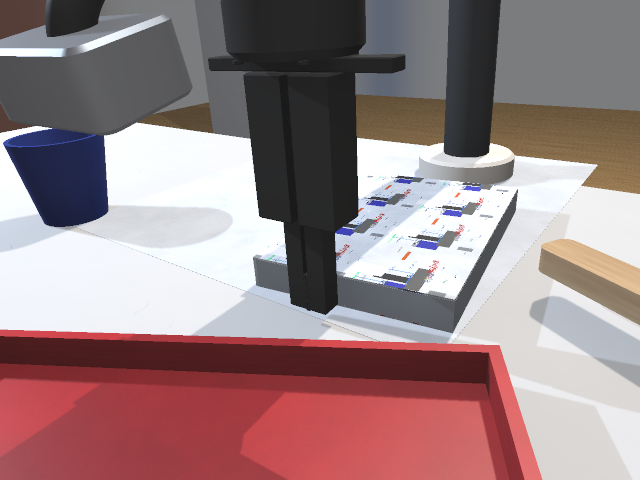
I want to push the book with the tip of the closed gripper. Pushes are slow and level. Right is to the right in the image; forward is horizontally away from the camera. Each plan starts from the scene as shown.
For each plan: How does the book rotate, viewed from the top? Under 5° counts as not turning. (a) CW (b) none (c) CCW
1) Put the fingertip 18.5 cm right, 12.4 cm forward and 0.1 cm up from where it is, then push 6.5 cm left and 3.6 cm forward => c
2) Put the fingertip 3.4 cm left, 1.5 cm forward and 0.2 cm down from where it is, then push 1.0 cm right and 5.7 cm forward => a
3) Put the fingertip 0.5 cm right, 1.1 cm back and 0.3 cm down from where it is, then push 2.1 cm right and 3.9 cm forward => b
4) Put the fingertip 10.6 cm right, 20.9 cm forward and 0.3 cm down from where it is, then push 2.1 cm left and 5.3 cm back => b
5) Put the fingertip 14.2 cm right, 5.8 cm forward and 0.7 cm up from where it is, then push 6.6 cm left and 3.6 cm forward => c
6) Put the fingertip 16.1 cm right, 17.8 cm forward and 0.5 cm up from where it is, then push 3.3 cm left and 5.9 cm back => a
